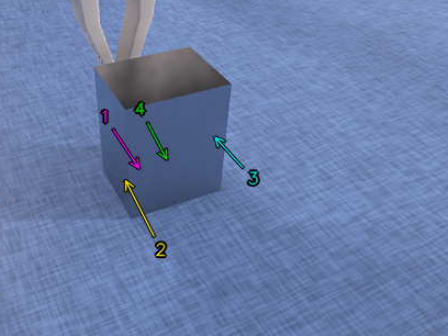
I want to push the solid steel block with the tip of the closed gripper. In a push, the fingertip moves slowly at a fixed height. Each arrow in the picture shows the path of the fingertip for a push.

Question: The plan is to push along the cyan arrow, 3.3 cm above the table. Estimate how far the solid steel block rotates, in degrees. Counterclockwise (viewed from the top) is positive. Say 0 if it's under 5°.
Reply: 21
